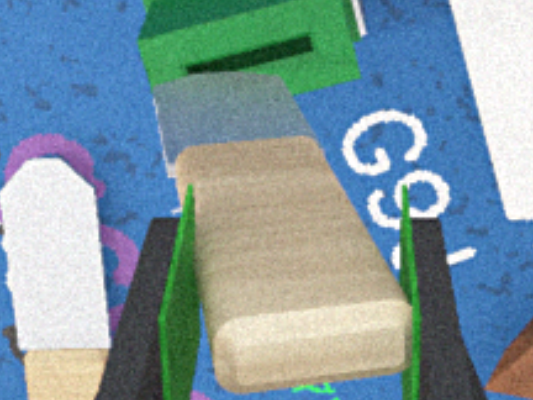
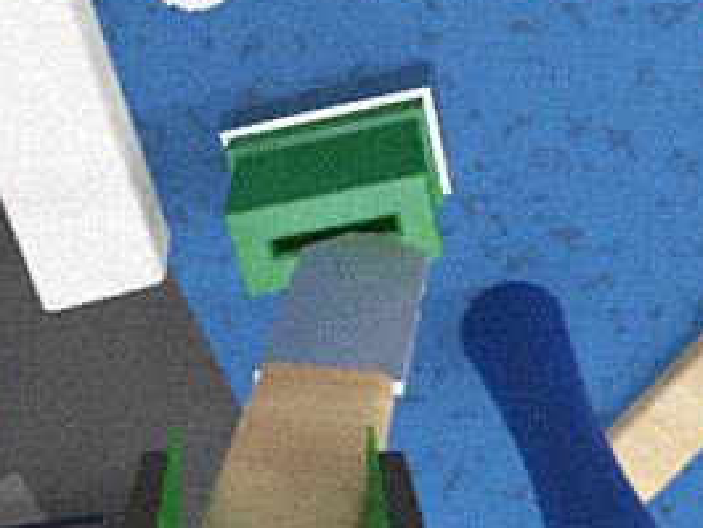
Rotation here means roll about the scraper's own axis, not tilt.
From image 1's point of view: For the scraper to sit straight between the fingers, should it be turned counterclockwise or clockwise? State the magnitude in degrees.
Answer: 2° clockwise
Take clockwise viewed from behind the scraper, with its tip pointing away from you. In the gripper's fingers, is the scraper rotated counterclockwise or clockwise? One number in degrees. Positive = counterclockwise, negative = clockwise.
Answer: +2
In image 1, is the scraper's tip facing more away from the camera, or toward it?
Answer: away
